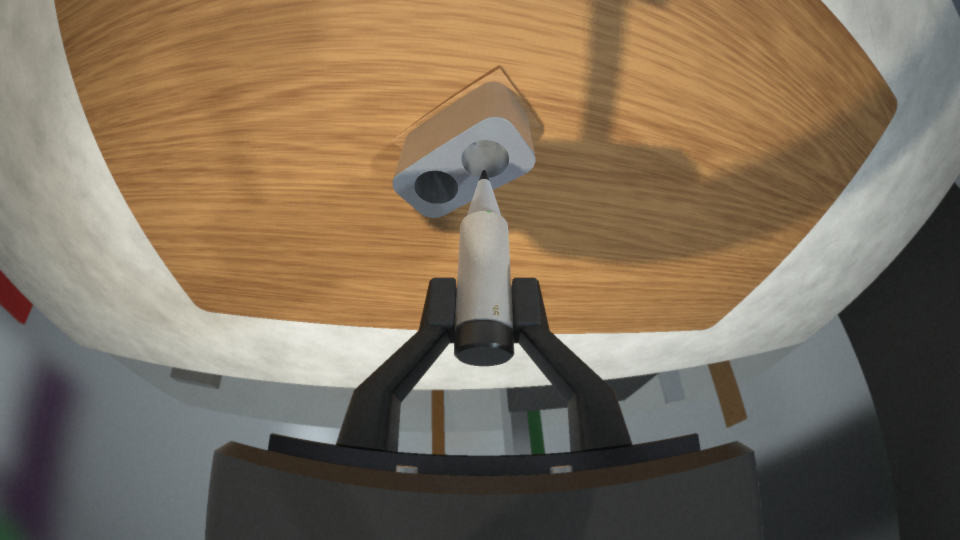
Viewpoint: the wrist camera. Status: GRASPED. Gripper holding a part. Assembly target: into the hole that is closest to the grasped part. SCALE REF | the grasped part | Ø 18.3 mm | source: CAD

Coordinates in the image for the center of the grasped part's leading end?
(484, 171)
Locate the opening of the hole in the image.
(485, 159)
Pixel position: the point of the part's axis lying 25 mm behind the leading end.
(484, 210)
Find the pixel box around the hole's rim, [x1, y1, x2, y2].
[461, 140, 509, 178]
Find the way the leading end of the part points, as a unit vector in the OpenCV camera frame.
[0.00, -0.82, 0.58]
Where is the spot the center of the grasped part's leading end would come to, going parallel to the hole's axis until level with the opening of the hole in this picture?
(484, 162)
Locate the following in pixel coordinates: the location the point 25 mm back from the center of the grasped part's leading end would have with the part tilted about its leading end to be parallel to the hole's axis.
(484, 209)
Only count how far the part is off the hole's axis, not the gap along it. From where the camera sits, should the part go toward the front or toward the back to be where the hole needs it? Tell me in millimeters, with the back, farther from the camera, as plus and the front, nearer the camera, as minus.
-1.5 mm
